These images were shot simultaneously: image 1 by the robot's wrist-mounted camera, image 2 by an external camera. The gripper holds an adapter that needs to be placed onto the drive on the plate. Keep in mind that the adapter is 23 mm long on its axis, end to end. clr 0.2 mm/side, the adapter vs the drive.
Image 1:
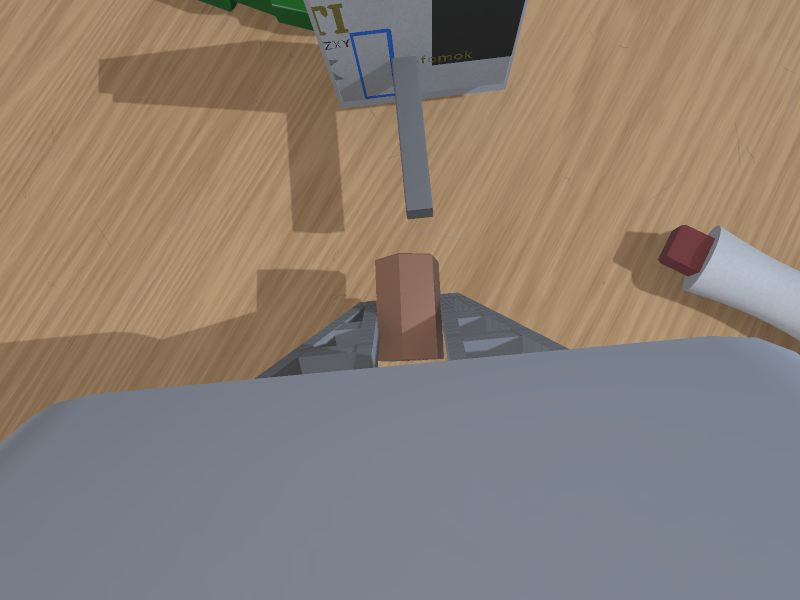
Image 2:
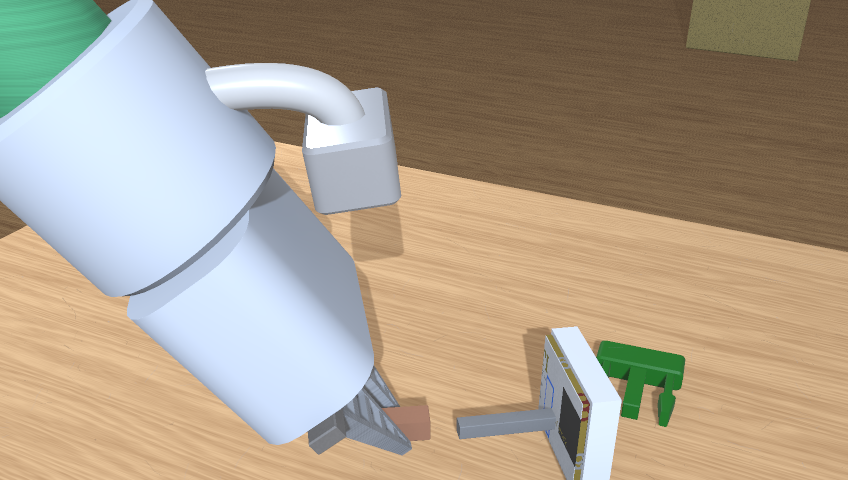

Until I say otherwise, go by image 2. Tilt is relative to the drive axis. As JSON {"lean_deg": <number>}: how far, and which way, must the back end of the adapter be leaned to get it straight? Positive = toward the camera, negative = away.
{"lean_deg": 2}

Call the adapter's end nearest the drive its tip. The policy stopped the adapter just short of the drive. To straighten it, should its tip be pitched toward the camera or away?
Its tip should be pitched away from the camera.

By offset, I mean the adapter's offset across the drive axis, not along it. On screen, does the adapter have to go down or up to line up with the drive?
Down

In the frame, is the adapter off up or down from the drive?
up

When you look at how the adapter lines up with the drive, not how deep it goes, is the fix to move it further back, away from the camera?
No

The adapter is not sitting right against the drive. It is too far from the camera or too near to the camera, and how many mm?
Too far from the camera, by 2.3 mm.

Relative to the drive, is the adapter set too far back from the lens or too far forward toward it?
Too far back from the lens, 2.3 mm.

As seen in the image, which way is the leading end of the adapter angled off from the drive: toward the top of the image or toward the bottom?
bottom

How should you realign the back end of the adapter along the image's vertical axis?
Tilt it down
